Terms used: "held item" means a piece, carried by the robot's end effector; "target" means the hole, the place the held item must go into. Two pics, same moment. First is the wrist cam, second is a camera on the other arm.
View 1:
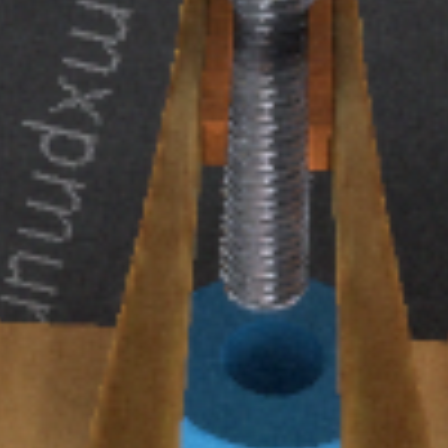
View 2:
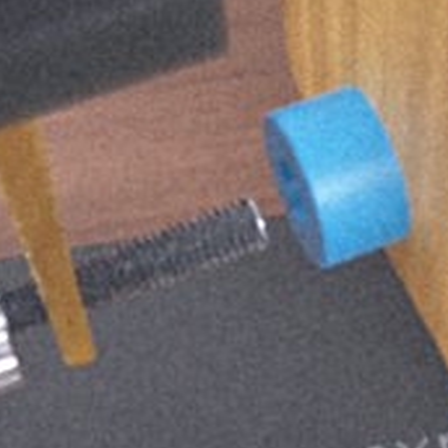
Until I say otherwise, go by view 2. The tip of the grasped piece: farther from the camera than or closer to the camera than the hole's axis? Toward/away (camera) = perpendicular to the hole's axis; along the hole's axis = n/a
Farther
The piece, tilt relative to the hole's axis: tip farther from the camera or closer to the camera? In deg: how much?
0 degrees
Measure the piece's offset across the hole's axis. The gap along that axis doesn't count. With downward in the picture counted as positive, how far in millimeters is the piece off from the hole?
+2.3 mm
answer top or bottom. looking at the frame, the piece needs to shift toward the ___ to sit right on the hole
top
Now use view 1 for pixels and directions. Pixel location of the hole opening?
x=273, y=357
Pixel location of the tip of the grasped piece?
x=264, y=283
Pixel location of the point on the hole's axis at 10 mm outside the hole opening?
x=275, y=266
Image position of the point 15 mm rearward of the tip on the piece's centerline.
x=267, y=145
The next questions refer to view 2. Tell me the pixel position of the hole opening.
x=293, y=191
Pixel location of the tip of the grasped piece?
x=257, y=222
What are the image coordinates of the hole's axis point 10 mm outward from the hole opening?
x=225, y=216
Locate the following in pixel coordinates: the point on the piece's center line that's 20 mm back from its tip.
x=119, y=272
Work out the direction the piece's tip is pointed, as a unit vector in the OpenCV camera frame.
[0.92, -0.33, 0.23]
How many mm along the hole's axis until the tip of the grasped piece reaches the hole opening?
5.8 mm
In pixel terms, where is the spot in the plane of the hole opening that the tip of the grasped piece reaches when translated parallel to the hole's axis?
x=296, y=207
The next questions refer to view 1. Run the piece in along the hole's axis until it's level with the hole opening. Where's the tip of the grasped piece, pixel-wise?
x=263, y=334
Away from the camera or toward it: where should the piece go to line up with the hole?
Toward it
